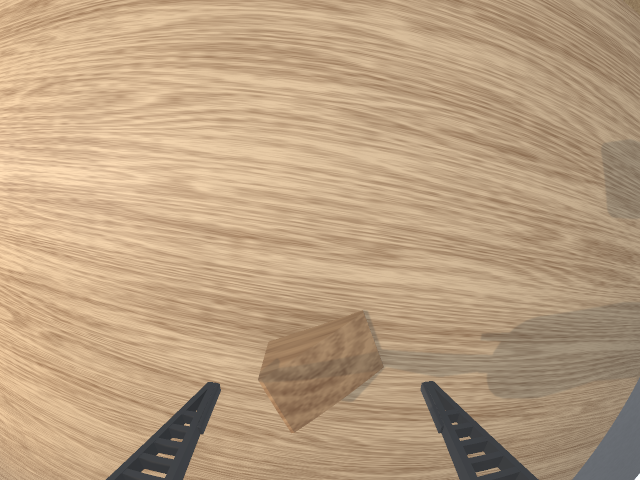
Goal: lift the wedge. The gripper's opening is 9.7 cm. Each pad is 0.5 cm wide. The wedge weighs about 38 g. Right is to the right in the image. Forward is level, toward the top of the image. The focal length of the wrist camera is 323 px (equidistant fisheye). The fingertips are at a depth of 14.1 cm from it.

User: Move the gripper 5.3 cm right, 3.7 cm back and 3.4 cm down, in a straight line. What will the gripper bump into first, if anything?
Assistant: The wedge

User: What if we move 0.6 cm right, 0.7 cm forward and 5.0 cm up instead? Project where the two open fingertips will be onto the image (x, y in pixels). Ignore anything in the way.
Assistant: (199, 455) and (471, 448)

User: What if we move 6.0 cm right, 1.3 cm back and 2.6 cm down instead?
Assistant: (341, 380) and (496, 365)

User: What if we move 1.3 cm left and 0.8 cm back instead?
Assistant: (199, 396) and (393, 400)
